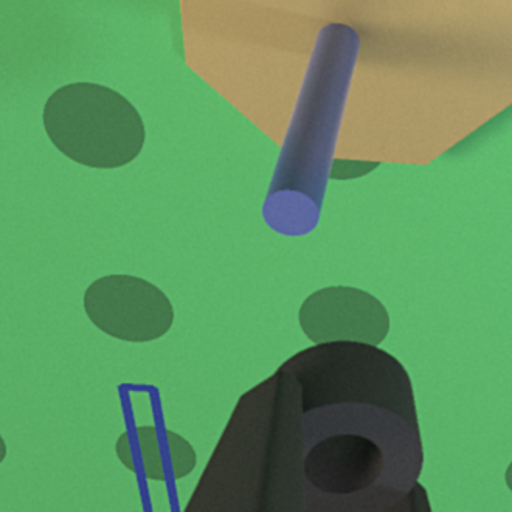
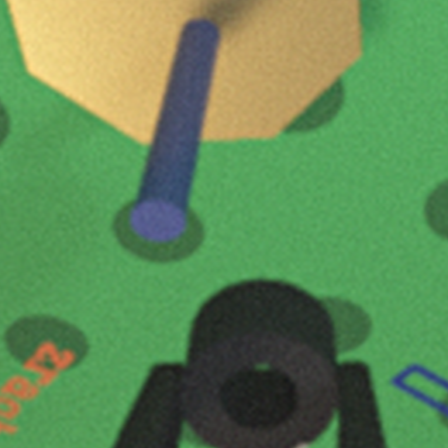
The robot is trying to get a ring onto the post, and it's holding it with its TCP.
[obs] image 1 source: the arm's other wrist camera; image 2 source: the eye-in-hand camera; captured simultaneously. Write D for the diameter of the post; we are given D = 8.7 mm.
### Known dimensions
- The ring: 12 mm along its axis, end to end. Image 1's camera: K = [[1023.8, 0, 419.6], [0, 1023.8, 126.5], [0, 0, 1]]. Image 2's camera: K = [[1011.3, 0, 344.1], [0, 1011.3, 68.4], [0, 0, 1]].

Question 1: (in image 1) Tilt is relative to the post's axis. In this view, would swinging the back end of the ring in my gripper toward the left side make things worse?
No
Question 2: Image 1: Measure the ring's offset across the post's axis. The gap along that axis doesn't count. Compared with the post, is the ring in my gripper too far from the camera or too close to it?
It's too far from the camera.
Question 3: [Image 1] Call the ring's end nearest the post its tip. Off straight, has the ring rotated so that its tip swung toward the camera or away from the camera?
Away from the camera
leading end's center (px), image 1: (338, 398)
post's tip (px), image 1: (290, 213)
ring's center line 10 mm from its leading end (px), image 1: (342, 450)
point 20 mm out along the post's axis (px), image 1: (265, 304)
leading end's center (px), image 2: (262, 338)
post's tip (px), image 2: (157, 221)
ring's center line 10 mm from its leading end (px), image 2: (260, 386)
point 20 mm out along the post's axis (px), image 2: (135, 317)
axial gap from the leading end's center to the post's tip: 21.6 mm
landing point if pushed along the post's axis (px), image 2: (272, 233)
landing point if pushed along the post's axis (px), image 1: (356, 294)
